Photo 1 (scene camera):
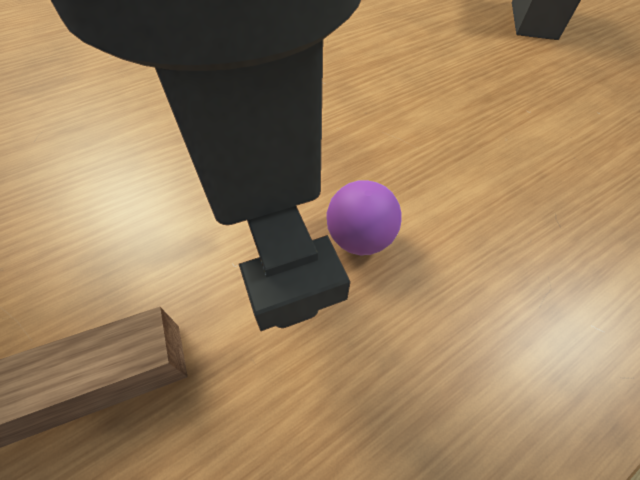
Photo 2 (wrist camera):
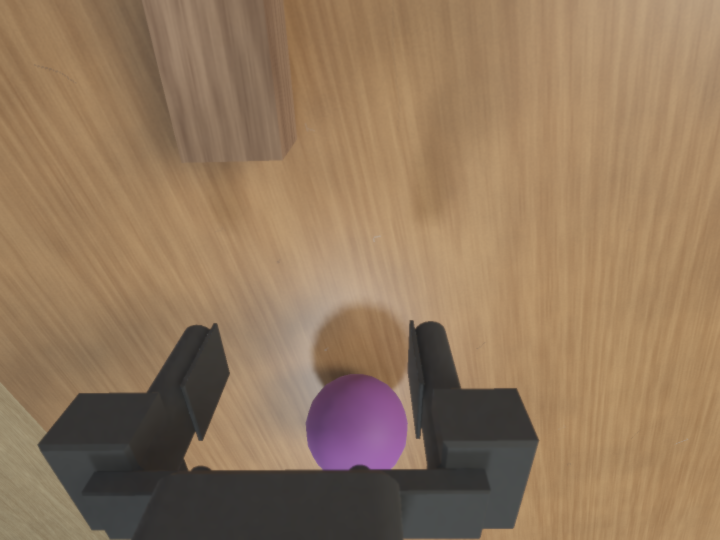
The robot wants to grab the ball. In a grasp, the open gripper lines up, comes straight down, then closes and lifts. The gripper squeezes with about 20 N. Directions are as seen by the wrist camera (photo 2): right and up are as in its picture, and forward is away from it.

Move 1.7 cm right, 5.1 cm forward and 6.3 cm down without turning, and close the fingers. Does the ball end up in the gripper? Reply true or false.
true

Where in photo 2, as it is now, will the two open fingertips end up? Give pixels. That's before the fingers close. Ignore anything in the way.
[294, 457] and [430, 456]

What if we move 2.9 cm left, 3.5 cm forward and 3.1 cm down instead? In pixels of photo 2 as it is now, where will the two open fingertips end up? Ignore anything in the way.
[185, 402] and [333, 400]

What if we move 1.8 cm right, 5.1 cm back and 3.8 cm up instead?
[229, 228] and [513, 221]

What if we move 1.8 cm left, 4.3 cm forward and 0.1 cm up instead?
[217, 327] and [358, 325]

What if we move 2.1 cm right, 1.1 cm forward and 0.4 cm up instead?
[287, 331] and [459, 329]

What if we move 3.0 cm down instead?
[224, 431] and [408, 429]

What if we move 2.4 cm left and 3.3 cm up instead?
[158, 257] and [341, 253]

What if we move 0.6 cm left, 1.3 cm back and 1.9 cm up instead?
[191, 297] and [393, 294]

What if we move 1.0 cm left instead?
[197, 348] and [380, 346]
